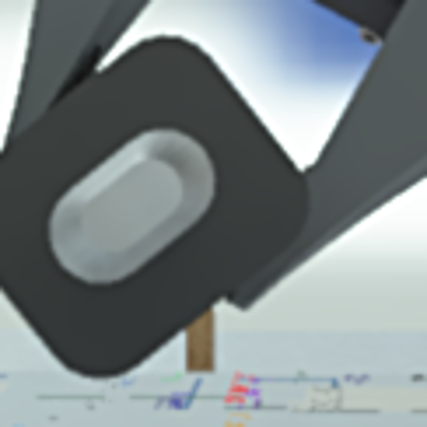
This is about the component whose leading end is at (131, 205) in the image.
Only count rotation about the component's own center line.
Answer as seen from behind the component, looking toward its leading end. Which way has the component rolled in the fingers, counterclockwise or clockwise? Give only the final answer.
counterclockwise
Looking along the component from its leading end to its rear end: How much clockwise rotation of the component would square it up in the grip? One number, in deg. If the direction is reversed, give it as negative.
-21
